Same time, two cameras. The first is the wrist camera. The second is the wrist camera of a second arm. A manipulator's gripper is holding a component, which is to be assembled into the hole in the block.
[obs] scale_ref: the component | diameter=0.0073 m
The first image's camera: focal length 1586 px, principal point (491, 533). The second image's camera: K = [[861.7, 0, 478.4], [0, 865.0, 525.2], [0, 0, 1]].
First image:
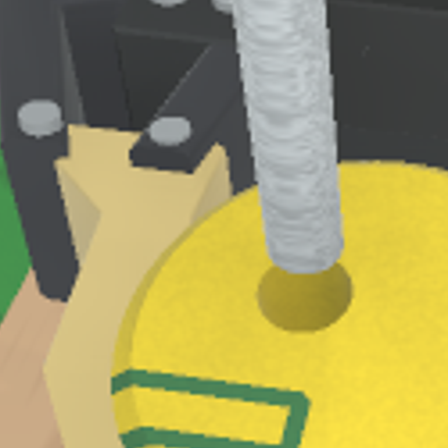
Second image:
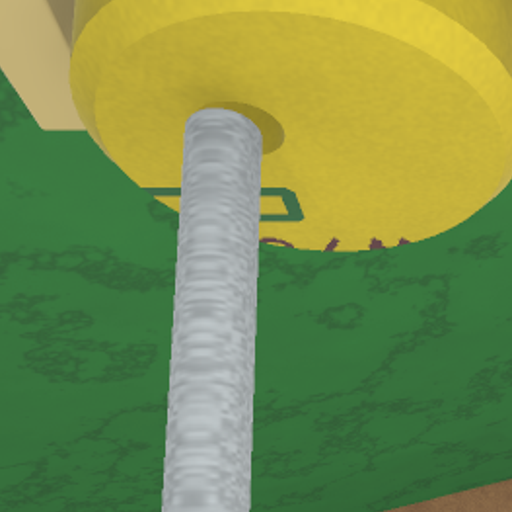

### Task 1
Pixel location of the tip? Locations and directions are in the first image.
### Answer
(305, 244)
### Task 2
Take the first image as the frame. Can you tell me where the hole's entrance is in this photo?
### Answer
(304, 292)
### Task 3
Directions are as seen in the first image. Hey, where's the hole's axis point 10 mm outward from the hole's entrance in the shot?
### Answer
(290, 229)
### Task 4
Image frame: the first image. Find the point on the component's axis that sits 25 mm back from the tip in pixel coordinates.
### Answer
(282, 40)
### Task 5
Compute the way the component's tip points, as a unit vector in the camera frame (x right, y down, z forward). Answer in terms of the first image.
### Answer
[-0.03, 0.51, 0.86]
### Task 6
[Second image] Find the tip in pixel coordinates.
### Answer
(223, 134)
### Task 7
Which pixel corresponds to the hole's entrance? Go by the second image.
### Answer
(238, 130)
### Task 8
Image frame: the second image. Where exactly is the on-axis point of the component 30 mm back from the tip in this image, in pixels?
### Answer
(210, 422)
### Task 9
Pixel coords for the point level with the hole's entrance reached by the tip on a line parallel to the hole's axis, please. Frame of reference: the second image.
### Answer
(225, 108)
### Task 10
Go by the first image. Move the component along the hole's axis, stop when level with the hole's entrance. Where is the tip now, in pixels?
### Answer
(308, 262)
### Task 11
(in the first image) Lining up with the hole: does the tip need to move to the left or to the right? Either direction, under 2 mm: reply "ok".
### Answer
ok
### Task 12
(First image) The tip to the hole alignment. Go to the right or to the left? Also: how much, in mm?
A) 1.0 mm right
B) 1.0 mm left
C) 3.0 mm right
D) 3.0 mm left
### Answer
B
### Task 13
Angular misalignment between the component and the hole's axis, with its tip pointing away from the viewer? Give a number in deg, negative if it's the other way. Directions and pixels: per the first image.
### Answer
-4
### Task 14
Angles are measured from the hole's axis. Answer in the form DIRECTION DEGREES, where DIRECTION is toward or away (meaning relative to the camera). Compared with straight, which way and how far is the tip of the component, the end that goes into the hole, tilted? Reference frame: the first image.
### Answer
toward 4
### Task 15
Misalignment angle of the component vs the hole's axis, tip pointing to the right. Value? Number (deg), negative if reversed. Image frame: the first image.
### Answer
-4
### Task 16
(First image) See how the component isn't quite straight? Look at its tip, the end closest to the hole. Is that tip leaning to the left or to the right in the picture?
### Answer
Left
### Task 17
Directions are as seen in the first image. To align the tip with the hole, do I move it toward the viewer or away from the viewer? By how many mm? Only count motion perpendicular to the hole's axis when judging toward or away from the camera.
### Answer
toward, 3.4 mm
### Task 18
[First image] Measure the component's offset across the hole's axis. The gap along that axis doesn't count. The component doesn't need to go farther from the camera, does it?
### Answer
No, it doesn't.
